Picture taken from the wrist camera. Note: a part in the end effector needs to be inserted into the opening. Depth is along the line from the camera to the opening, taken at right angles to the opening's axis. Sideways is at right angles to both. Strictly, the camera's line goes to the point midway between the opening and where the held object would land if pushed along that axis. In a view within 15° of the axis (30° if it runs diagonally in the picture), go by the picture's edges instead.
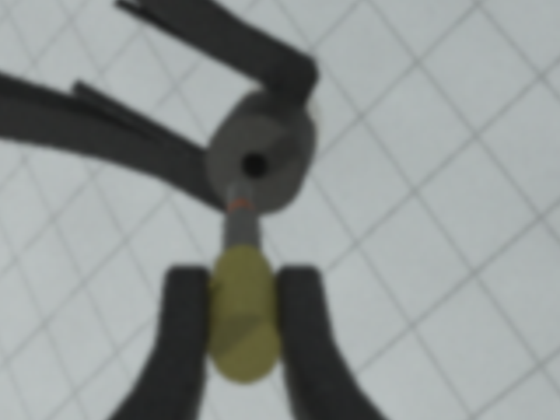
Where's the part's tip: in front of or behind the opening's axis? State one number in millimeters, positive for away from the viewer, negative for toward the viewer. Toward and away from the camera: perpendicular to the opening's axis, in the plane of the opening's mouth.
3.8
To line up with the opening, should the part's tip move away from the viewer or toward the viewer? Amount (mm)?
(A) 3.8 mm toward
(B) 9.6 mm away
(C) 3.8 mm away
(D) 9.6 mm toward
A
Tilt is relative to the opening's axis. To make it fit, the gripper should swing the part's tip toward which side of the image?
Right
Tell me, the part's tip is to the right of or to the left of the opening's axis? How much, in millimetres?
0.0 mm
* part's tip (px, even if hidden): x=240, y=190
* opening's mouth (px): x=254, y=165
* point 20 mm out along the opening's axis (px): x=226, y=214
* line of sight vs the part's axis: 23°
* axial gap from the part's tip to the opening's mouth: 3.0 mm
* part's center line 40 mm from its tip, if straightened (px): x=171, y=312
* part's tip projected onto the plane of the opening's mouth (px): x=244, y=183
